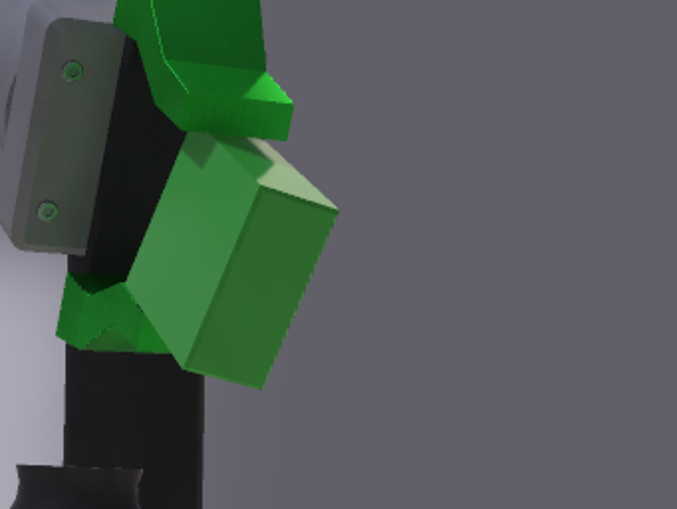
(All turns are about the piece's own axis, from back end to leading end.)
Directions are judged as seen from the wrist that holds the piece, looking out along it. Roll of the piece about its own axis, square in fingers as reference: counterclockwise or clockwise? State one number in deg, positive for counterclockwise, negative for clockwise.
12
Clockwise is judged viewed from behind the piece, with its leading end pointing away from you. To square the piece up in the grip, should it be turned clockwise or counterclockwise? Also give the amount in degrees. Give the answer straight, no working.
12 deg clockwise
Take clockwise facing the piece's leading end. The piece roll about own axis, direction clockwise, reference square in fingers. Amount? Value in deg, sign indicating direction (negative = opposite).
12
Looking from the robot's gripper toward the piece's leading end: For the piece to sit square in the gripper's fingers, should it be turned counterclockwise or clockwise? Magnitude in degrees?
12 deg clockwise
